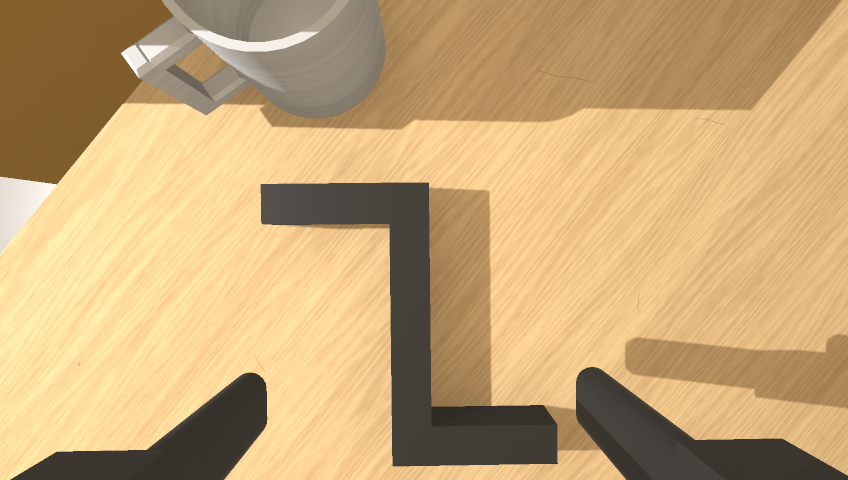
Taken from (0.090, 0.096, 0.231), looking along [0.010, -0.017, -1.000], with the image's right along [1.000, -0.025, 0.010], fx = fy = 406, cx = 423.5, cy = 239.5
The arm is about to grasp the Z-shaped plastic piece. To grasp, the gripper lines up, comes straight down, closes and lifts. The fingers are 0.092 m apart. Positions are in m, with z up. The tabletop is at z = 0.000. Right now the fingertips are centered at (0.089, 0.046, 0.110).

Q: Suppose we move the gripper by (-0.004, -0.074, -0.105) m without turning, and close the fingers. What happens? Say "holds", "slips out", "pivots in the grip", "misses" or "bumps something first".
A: bumps something first

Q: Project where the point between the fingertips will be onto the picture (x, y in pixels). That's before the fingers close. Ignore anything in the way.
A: (417, 453)

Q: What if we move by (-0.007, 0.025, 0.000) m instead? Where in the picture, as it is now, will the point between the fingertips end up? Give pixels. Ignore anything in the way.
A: (397, 315)

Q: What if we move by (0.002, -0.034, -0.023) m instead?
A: (429, 465)

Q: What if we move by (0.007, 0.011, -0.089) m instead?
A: (433, 308)

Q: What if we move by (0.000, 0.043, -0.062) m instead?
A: (418, 249)
